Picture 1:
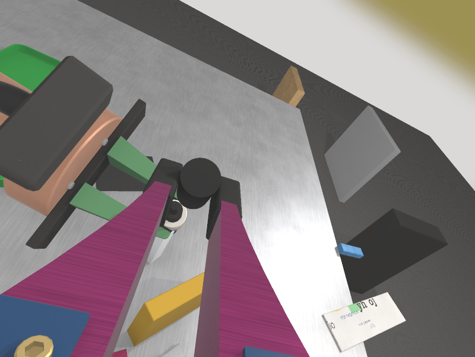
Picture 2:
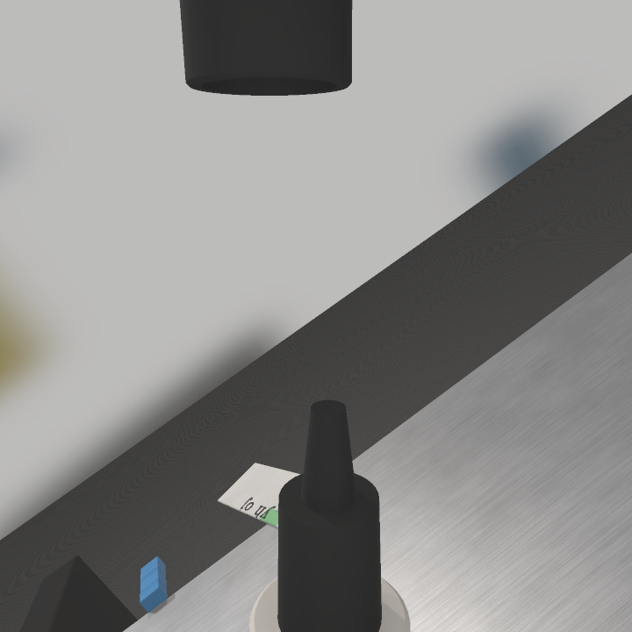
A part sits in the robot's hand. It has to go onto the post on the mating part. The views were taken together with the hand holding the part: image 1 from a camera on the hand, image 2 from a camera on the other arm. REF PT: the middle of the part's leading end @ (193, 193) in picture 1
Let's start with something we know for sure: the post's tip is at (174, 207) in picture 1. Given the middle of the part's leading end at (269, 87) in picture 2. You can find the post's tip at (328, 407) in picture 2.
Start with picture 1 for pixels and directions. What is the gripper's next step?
Shift the part 8 mm to the left and 2 mm toward the bottom of the picture. Then guide it straight on.
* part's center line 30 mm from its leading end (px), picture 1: (200, 177)
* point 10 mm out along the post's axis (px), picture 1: (175, 204)
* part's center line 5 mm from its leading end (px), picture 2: (267, 31)
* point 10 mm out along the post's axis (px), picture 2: (327, 315)
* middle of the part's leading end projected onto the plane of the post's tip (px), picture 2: (279, 386)
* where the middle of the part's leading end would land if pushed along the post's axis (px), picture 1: (187, 203)
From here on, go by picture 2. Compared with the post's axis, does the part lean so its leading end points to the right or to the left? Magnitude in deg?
0°
